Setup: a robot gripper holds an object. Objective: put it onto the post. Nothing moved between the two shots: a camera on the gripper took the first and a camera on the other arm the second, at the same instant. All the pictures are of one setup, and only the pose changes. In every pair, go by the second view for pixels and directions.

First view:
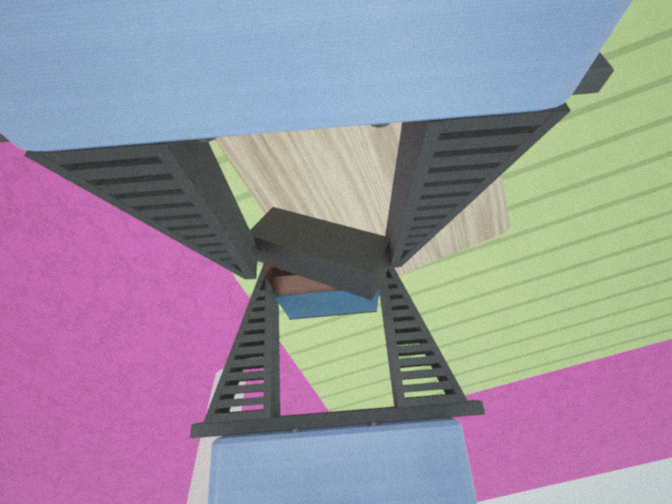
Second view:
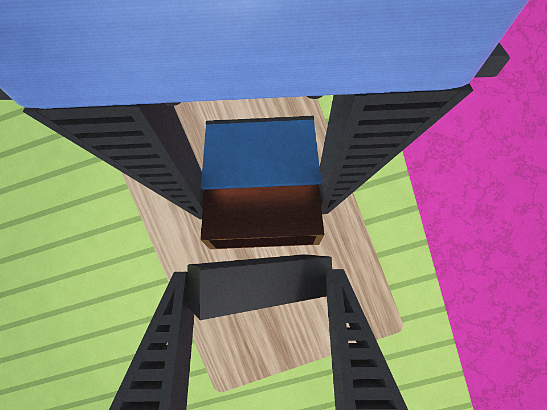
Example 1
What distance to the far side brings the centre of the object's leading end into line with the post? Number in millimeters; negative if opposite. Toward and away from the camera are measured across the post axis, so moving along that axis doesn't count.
8.6

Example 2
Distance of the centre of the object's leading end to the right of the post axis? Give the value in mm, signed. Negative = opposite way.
-0.5

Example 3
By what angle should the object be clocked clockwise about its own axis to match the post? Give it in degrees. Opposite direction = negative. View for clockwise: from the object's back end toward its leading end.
-29

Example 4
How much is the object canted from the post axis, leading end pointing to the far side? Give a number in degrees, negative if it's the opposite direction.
-17

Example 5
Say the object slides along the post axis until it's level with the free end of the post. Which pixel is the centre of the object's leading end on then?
[262, 237]

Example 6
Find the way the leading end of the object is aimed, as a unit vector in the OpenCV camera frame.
[-0.04, -0.99, 0.11]

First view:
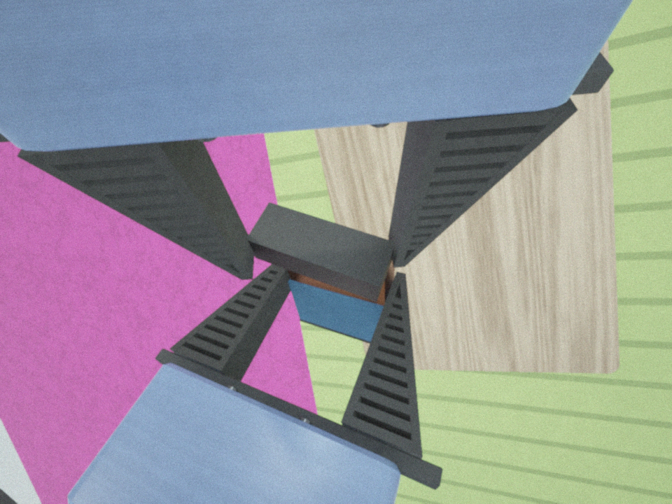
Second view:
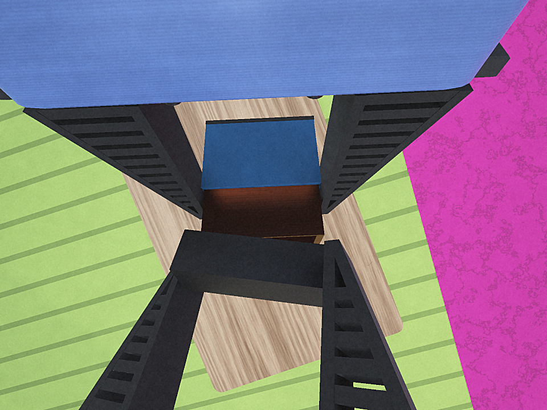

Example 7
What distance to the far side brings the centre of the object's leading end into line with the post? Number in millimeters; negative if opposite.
15.3

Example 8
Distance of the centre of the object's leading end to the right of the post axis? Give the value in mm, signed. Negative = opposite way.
-1.3

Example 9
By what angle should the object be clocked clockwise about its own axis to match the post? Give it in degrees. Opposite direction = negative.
0

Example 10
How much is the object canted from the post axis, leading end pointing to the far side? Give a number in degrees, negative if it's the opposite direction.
13

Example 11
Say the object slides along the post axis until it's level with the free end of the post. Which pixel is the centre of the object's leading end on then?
[260, 232]

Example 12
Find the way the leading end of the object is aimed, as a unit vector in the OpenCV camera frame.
[0.13, -0.80, 0.59]

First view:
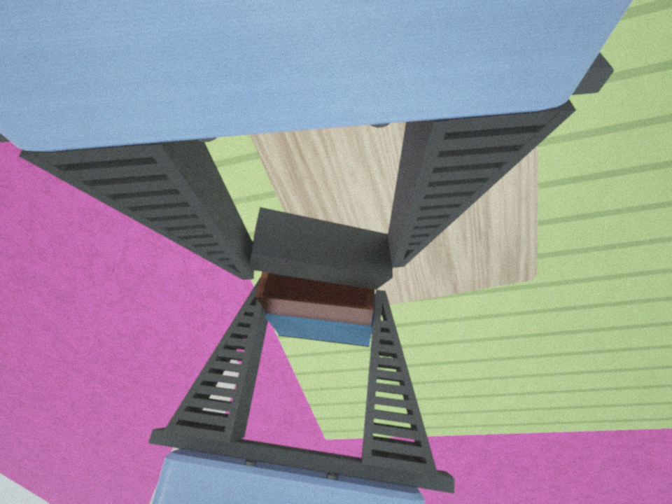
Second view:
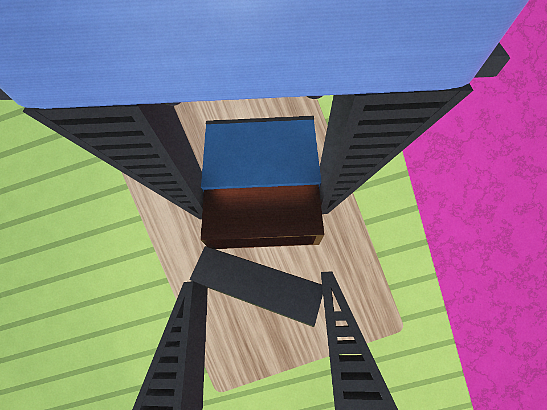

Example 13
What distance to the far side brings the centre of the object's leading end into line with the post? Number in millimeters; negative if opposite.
-8.5

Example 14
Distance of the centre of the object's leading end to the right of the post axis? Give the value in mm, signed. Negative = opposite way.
0.4

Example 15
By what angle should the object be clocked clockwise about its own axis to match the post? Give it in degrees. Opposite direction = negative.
6

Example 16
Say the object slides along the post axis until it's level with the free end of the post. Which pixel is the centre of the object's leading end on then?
[264, 247]

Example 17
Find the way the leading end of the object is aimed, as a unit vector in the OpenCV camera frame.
[0.33, -0.87, 0.37]
